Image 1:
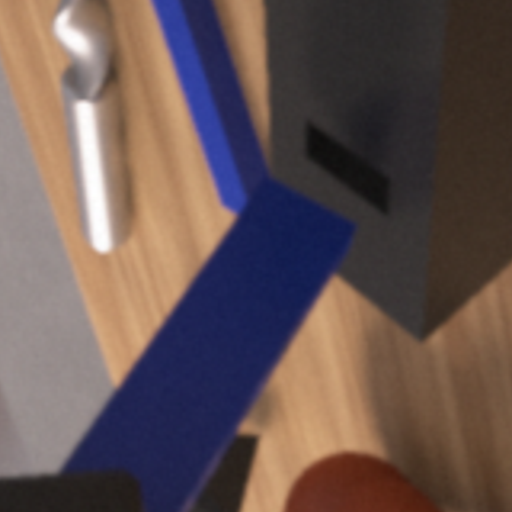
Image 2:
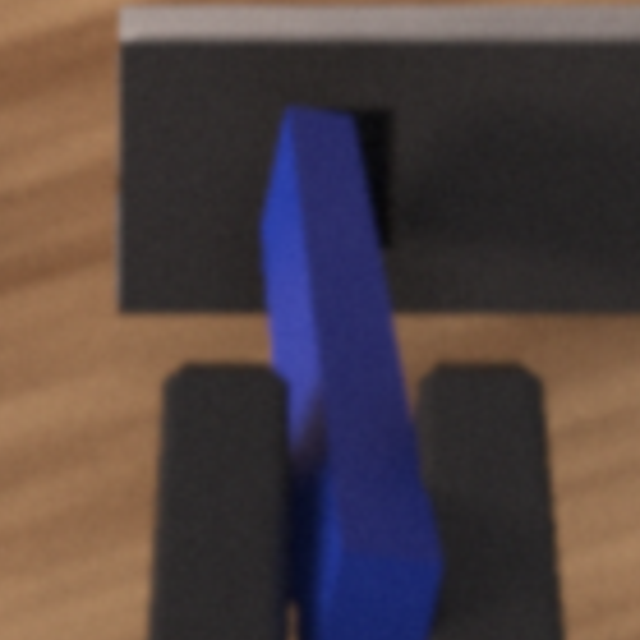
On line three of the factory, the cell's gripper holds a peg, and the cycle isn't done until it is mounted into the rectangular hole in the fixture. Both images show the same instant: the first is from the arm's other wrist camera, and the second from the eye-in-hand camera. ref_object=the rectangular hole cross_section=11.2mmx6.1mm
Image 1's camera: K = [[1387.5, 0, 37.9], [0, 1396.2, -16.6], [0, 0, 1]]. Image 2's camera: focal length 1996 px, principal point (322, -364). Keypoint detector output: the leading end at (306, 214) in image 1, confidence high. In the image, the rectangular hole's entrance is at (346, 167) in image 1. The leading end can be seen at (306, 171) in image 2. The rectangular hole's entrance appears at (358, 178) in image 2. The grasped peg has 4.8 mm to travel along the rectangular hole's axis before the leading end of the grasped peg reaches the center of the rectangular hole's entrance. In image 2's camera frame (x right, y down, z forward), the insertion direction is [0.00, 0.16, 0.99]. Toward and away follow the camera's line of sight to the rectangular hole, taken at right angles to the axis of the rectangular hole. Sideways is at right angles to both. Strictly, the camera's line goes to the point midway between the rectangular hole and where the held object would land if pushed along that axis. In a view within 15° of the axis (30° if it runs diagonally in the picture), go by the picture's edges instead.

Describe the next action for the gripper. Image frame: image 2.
Tilt the peg's rear end 4° left and 18° up in the image, pivoting on its leading end. Turn it 11° counterclockwise, as seen from its rear end. Move the peg 4 mm right and 1 mm down in the image. Then push it straight in.
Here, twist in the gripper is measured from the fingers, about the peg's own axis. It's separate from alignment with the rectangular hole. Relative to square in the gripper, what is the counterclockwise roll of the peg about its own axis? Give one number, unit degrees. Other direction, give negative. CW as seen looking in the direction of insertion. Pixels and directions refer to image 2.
-11
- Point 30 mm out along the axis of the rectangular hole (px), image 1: (124, 345)
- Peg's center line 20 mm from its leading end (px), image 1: (212, 357)
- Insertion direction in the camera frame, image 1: [0.78, -0.50, 0.38]
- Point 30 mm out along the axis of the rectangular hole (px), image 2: (366, 225)
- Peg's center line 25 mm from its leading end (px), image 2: (327, 323)
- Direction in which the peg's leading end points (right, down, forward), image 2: [-0.06, -0.15, 0.99]
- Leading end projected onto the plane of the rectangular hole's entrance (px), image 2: (307, 165)
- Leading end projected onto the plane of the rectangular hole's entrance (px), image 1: (338, 188)
